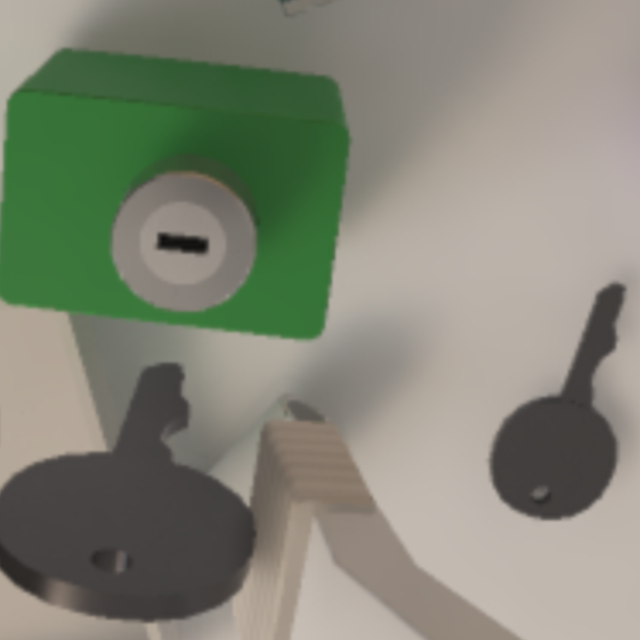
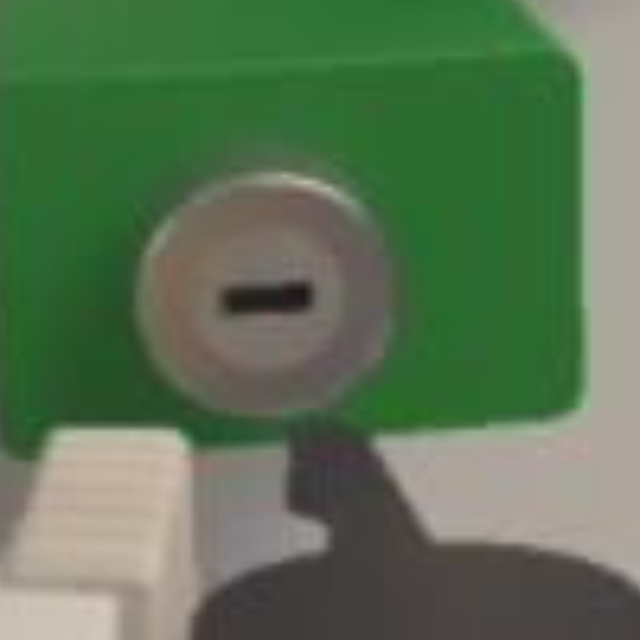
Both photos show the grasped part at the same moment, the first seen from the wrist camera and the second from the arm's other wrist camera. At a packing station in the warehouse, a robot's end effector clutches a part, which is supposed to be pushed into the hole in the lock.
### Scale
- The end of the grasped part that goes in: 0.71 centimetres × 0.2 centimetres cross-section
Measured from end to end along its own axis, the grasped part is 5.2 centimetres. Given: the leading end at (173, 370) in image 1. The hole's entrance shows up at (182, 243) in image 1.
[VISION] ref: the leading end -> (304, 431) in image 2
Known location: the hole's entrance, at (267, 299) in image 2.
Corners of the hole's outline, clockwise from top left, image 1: (157, 232), (209, 238), (207, 255), (156, 249)
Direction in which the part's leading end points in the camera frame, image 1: [0.21, -0.39, 0.89]
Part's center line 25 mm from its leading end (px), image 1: (143, 465)
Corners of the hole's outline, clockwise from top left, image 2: (220, 287), (313, 281), (314, 311), (222, 317)
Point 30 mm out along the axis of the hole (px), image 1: (165, 310)
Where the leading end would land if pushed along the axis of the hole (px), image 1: (194, 270)

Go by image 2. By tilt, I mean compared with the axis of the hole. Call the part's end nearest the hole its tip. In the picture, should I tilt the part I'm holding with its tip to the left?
No

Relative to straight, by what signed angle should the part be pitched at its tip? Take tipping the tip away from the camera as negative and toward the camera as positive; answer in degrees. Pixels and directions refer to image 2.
+1.9°

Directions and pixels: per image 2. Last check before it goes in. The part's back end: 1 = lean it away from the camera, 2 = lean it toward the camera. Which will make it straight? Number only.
1
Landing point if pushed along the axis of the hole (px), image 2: (240, 256)

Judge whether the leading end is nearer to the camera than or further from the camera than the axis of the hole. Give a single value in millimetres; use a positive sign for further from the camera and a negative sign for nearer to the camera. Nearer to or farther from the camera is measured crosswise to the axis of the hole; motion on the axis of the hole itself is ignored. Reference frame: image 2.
-5

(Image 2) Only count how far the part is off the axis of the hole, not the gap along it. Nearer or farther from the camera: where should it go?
farther
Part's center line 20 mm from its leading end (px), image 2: (361, 532)

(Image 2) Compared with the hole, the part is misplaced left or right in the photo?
Left

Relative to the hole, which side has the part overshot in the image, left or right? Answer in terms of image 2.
Left
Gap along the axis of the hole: 40 mm
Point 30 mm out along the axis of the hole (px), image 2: (317, 428)

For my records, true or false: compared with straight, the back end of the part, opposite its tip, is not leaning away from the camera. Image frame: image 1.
False
